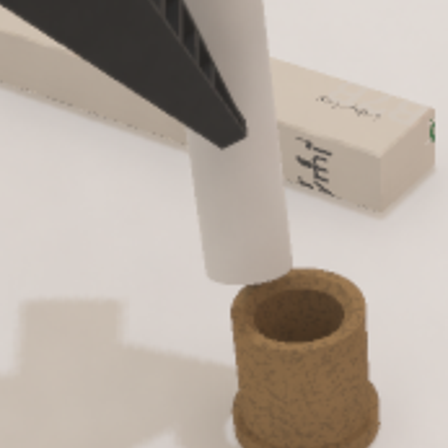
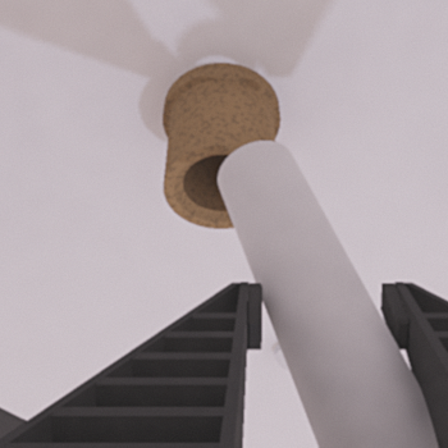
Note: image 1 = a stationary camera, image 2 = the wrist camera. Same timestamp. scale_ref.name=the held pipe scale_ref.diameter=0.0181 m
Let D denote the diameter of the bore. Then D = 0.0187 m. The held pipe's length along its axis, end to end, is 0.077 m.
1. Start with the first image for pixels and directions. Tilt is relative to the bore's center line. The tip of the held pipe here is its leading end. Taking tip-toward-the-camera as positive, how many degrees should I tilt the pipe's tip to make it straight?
-15 degrees
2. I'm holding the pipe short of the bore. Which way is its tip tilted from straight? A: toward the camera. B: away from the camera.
A
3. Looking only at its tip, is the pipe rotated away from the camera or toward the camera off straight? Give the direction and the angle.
Toward the camera, 15°
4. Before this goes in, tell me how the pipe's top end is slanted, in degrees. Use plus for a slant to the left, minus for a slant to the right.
+2°
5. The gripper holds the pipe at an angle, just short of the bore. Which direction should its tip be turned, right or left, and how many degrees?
Left, 2 degrees
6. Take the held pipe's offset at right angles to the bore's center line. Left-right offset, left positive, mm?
9.3 mm
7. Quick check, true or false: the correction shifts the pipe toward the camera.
True
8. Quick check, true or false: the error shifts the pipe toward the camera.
False
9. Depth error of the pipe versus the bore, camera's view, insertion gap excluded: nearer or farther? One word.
farther
